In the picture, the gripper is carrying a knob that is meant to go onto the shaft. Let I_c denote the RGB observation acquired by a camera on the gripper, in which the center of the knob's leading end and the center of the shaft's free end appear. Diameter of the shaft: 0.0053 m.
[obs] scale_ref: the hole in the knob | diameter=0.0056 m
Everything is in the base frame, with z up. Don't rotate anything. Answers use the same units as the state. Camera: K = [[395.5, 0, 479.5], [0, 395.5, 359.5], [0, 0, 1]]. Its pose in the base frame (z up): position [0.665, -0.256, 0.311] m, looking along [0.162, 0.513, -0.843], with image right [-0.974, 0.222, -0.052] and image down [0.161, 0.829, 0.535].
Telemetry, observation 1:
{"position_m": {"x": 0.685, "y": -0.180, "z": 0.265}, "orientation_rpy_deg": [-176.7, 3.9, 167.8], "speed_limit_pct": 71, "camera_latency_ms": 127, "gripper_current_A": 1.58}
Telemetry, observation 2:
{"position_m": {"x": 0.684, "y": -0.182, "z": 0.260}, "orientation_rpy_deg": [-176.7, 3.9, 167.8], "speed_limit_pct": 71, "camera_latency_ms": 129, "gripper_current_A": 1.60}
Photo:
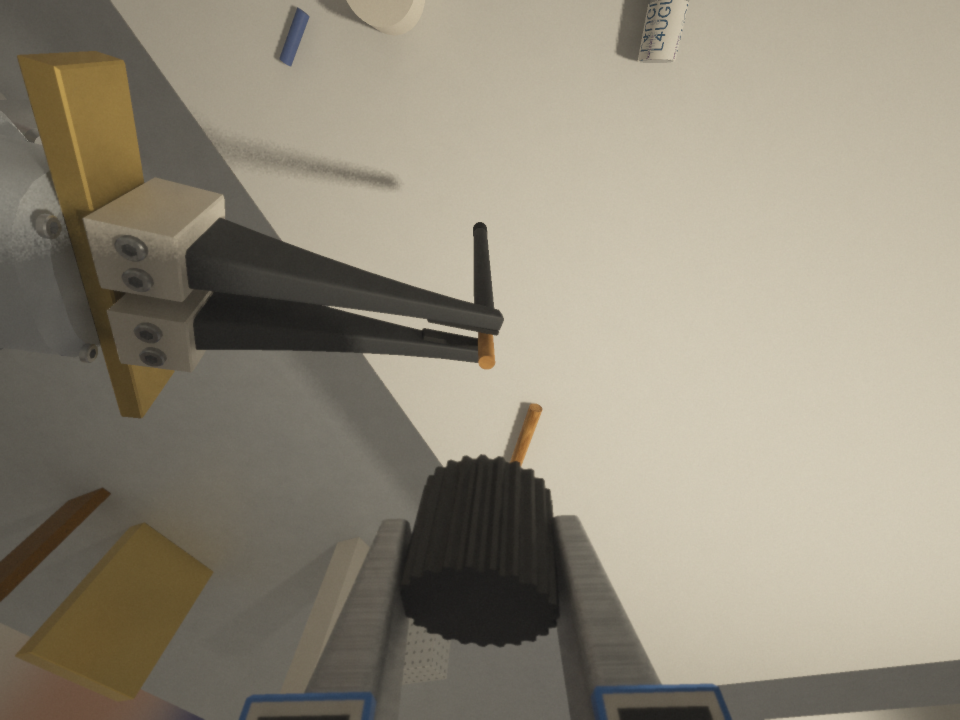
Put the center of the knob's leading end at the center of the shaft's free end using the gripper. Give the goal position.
{"x": 0.684, "y": -0.190, "z": 0.215}
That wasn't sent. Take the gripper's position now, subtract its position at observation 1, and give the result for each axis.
{"x": -0.001, "y": -0.002, "z": -0.005}
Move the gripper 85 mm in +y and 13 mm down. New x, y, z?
{"x": 0.684, "y": -0.097, "z": 0.247}
